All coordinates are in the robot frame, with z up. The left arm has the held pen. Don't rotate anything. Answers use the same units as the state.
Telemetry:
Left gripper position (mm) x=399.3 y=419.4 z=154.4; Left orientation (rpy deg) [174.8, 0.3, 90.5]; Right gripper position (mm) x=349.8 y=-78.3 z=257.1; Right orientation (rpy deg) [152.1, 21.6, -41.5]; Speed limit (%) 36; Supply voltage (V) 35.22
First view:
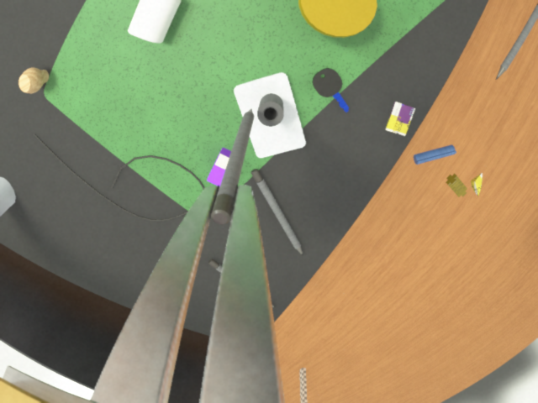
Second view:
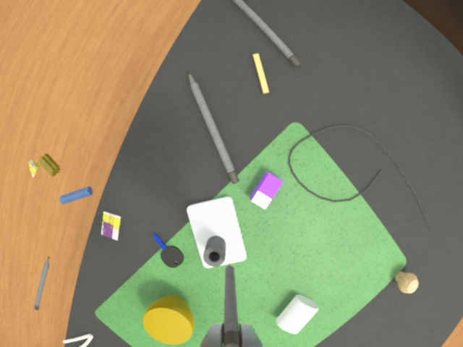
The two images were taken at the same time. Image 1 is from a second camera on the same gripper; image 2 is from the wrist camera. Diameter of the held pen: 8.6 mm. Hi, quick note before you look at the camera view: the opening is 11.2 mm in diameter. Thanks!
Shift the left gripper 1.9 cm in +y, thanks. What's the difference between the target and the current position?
x=0.0 y=19.0 z=0.0

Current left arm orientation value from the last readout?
[174.8, 0.3, 90.5]
